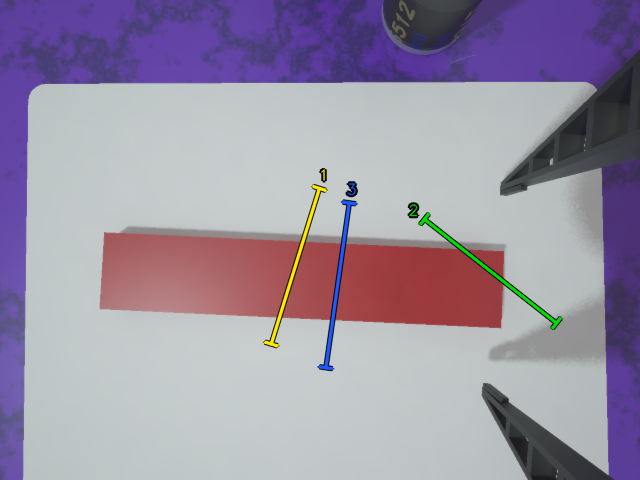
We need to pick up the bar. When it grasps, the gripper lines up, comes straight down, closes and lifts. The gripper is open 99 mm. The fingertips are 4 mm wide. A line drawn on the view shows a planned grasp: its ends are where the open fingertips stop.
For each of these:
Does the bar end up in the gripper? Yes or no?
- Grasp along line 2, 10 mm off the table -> No
